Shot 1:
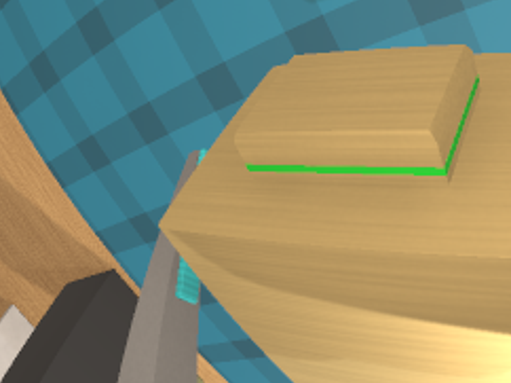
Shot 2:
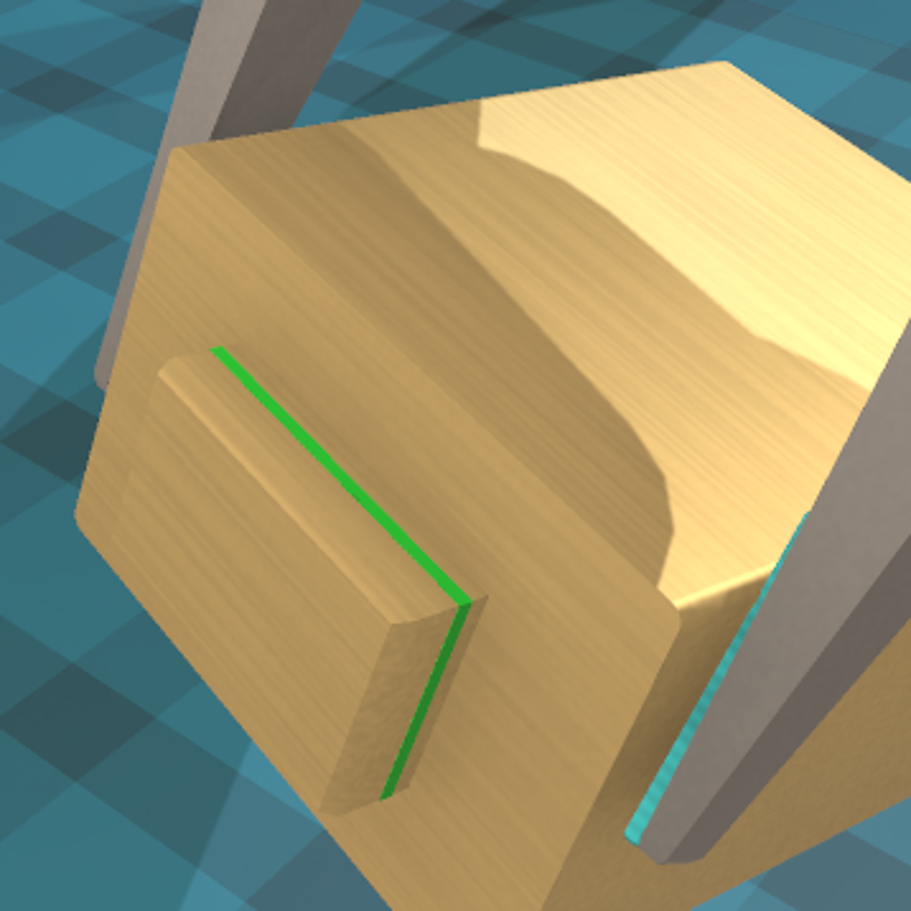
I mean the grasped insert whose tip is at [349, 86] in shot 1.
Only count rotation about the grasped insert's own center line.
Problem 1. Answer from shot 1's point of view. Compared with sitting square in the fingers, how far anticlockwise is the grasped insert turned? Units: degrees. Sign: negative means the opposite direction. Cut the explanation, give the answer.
-8
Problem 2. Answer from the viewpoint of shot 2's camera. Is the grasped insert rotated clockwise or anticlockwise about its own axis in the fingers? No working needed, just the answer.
clockwise
